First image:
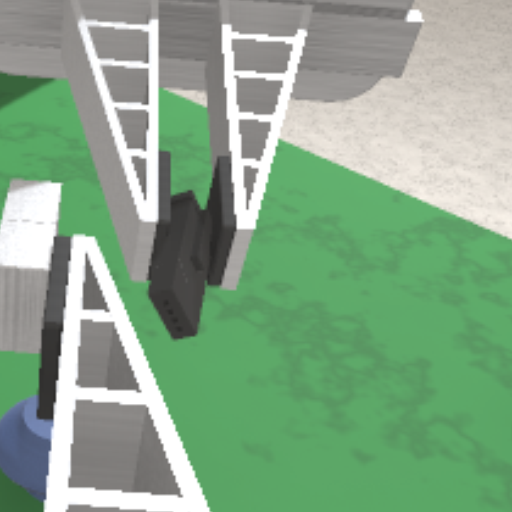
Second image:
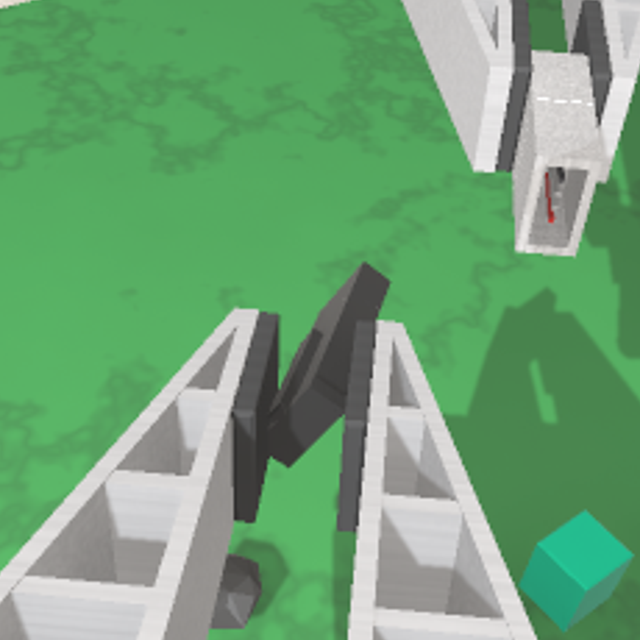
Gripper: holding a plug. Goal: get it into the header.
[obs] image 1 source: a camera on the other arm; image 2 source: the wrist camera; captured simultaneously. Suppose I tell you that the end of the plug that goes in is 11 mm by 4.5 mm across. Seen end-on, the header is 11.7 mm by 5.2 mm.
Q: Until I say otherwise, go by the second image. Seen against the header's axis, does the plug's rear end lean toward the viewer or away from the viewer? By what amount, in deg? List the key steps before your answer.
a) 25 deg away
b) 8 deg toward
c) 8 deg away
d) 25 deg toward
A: Tip at (354, 295)
20 mm back along its center line: (316, 387)
If it were straight, that would be at (342, 406)
The difference has a component of 16.1 px toward the viewer
At about 5.63 px/mm, that's 16.1 / 5.63 = 2.9 mm
Its rear end leans asin(2.9 / 20) = 8° that way, so its tip points away from the viewer
So: b

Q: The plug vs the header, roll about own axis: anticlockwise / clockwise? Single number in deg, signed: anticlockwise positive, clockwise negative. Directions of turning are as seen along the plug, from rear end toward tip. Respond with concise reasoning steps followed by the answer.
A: Across its tip, its midline runs from (341, 286) to (368, 305)
Matched to the header, that would run from (338, 292) to (371, 299)
So it's rolled about 31° clockwise
So: -31

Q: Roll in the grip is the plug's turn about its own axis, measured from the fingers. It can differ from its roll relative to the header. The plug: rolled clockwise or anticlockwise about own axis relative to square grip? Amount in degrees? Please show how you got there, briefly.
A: Across its tip, its midline runs from (341, 286) to (368, 305)
Square in the fingers, that would run from (338, 292) to (371, 298)
So it's rolled about 31° clockwise
So: 31 deg clockwise

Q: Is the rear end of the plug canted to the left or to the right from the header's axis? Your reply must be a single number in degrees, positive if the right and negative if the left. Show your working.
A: Tip at (354, 295)
20 mm back along its center line: (316, 387)
If it were straight, that would be at (342, 406)
The difference has a component of 24.3 px to the left
At about 8.23 px/mm, that's 24.3 / 8.23 = 3.0 mm
Its rear end leans asin(3.0 / 20) = 9° that way, so its tip points to the right
So: -9

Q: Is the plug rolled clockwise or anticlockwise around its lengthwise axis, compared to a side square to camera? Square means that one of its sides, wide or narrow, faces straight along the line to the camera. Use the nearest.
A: Clockwise

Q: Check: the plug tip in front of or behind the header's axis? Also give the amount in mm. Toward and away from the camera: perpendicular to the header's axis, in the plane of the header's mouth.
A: 13.8 mm behind

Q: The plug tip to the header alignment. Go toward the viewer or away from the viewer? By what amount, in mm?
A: 13.8 mm toward
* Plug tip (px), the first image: (172, 316)
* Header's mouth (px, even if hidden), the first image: (34, 221)
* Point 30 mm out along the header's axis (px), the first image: (48, 139)
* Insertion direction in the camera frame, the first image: [-0.06, 0.59, -0.80]
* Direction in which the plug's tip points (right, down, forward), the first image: [-0.23, 0.67, -0.71]
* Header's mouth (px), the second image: (556, 208)
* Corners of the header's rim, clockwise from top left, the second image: (545, 166), (589, 169), (567, 248), (526, 244)
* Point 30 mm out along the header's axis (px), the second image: (572, 389)
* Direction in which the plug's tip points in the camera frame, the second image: [0.23, -0.66, 0.71]
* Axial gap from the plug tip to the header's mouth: 0.7 mm
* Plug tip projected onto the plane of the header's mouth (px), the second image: (355, 292)
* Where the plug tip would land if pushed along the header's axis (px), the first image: (172, 318)

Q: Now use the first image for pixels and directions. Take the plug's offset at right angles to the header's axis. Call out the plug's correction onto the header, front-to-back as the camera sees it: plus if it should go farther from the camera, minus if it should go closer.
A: -17.7 mm

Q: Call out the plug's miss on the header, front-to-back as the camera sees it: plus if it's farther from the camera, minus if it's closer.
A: +17.7 mm
